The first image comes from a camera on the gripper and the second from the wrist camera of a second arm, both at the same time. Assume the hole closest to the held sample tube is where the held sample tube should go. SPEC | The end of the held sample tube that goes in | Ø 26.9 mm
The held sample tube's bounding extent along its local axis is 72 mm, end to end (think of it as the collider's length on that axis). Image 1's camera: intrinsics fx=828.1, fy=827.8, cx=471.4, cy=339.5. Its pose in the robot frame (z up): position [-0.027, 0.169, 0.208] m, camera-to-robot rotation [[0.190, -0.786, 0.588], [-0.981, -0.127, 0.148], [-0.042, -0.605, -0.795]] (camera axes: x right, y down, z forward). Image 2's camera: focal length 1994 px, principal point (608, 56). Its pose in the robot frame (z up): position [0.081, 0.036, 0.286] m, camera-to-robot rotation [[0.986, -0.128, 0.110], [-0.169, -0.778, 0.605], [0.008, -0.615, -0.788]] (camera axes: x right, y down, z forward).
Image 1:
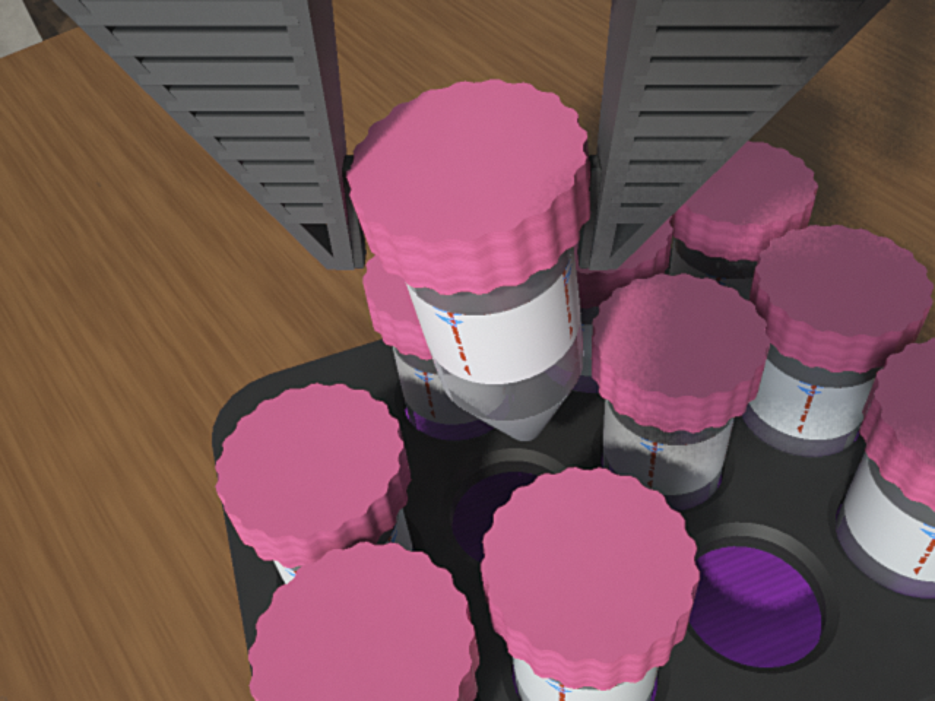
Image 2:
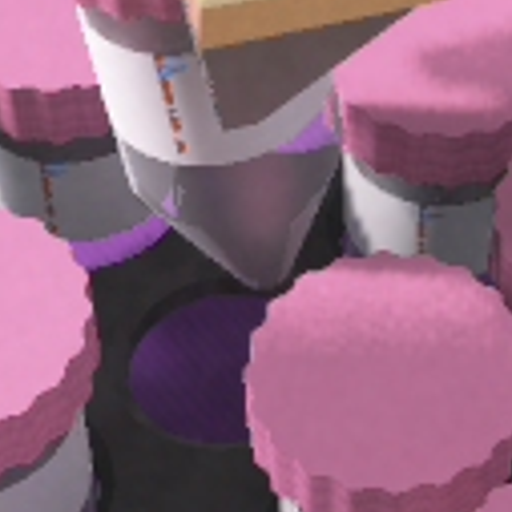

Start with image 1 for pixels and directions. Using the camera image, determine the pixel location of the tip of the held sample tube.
(525, 427)
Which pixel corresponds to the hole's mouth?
(512, 507)
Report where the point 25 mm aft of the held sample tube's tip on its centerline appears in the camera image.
(509, 355)
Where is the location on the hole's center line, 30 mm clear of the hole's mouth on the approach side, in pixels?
(505, 424)
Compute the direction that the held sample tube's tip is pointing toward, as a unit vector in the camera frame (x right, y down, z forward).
[0.17, 0.60, 0.78]
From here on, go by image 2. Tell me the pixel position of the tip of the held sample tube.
(264, 268)
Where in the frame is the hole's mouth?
(226, 349)
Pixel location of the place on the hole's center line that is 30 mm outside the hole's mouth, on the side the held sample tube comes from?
(216, 218)
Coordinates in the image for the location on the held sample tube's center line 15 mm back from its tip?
(247, 194)
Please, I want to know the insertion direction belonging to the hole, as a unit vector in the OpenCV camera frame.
[-0.10, 0.67, 0.73]
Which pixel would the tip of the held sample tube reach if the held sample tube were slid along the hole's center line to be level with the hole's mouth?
(269, 362)
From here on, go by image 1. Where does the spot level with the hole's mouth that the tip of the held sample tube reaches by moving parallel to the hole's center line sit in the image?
(529, 487)
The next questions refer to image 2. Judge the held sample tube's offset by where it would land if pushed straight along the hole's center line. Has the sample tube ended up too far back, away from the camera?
No
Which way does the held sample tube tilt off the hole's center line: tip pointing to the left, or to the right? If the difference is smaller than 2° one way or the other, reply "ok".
right
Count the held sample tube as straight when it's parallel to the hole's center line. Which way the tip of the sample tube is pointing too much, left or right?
It points too much to the right.
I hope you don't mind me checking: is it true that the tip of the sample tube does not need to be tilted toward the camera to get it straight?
Yes
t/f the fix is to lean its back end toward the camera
true
